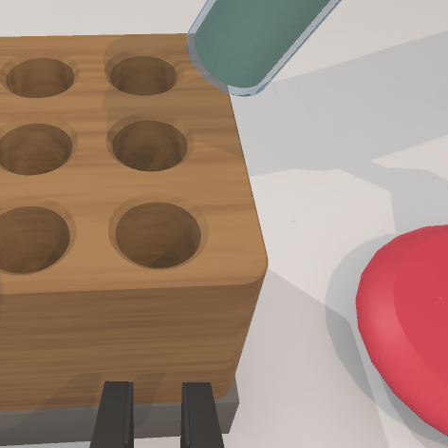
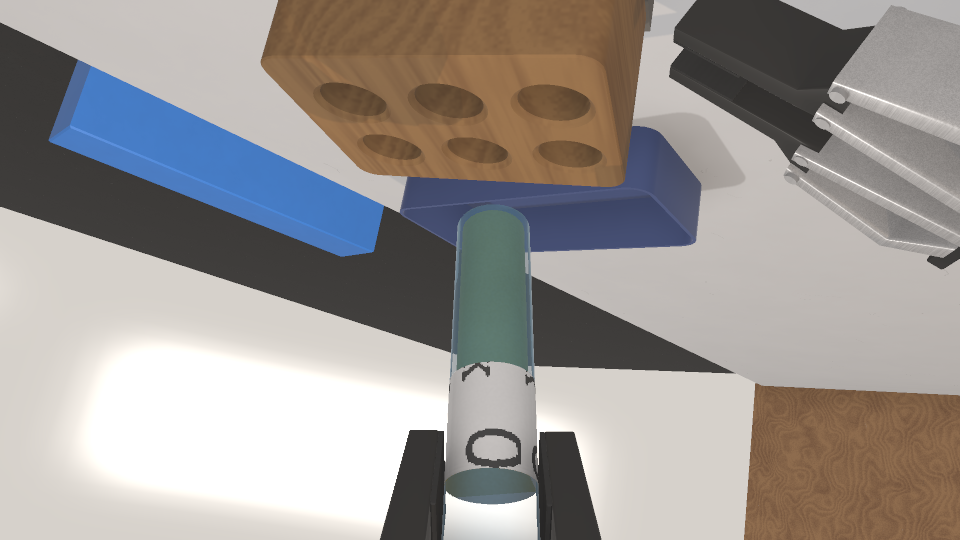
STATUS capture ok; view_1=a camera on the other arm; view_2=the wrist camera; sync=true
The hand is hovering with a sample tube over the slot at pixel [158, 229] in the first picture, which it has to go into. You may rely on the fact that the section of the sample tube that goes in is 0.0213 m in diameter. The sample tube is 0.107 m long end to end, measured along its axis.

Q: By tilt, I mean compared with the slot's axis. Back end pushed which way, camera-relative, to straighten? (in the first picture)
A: Away from the camera.

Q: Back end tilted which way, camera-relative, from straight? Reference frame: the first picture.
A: Toward the camera.

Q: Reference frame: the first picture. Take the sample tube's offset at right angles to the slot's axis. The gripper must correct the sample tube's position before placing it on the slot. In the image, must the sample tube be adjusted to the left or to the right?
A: To the left

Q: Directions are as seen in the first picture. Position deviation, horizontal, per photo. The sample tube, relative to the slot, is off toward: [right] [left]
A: Right

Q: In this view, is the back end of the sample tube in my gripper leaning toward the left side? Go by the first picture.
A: No

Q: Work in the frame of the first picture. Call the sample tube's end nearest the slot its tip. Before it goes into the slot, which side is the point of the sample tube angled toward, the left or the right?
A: It's angled toward the left.

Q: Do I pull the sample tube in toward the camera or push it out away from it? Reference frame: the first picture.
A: Pull it in toward the camera, 11 mm.
